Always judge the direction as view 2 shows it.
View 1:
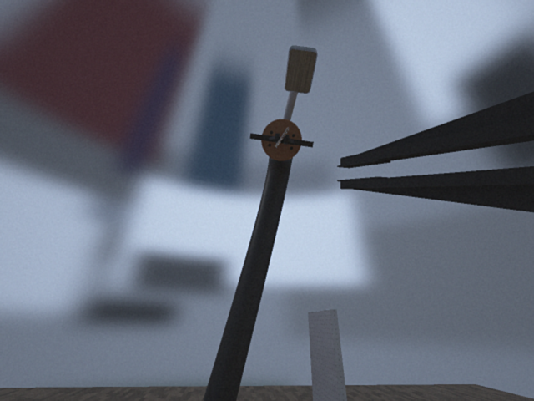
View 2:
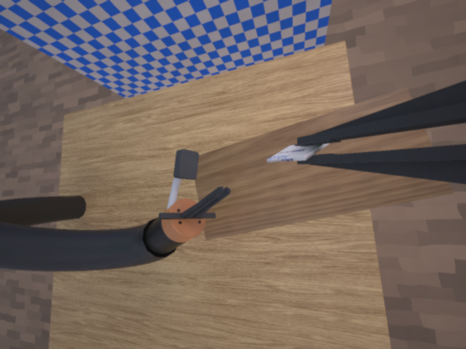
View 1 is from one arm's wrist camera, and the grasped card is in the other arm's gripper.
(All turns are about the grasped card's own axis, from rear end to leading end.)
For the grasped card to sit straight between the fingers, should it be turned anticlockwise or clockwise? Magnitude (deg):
27° clockwise
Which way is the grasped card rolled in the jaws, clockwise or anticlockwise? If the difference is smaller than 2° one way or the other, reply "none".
Anticlockwise
